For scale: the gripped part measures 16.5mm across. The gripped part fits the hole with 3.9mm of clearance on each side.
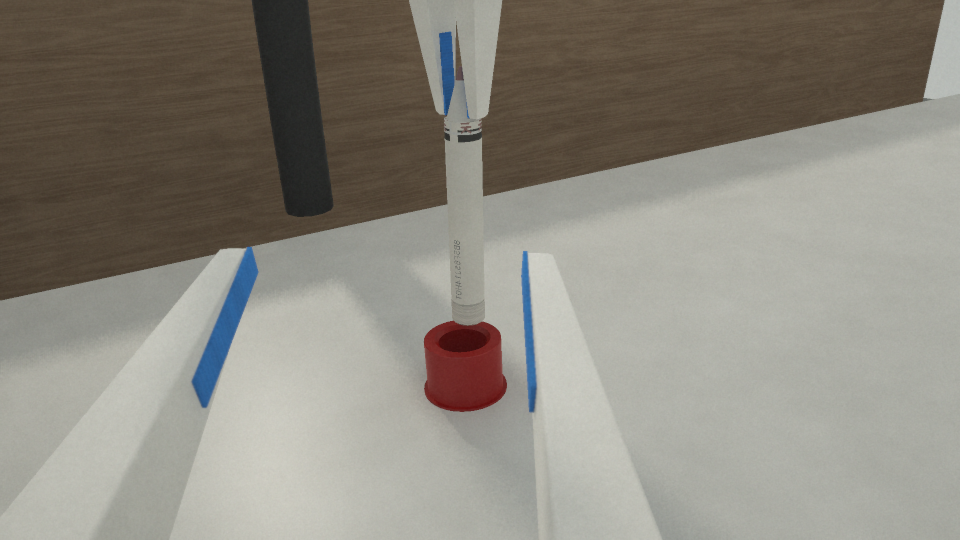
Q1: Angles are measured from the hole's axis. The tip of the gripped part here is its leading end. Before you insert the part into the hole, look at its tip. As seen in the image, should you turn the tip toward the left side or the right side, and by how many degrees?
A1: The right side, 2 degrees

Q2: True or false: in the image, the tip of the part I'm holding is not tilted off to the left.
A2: False

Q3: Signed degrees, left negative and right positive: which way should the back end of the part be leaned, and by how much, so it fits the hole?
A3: -2°

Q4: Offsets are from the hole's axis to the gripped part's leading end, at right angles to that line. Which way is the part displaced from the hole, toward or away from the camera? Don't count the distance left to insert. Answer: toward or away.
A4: away

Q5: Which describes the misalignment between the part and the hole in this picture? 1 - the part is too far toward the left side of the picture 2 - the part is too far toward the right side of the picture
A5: 2

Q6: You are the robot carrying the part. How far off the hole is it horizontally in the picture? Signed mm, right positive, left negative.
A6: +4 mm

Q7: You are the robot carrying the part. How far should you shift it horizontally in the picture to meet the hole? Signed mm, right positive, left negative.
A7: -4 mm

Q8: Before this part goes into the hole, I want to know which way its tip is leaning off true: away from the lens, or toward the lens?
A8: Away from the lens

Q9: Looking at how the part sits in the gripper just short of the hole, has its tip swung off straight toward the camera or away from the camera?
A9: Its tip has swung 2° away from the camera.
